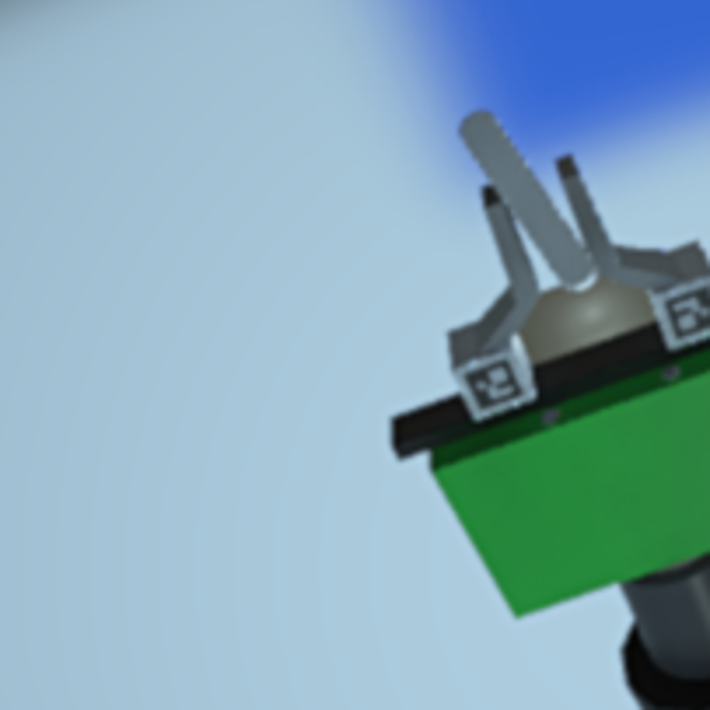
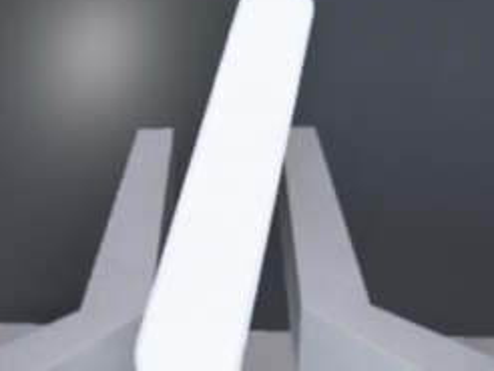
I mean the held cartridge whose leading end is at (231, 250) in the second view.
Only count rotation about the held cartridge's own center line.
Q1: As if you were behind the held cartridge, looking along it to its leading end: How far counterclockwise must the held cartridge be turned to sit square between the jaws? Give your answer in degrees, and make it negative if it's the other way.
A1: +15
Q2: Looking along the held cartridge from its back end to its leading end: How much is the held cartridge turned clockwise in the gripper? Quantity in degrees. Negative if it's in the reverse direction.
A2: +15
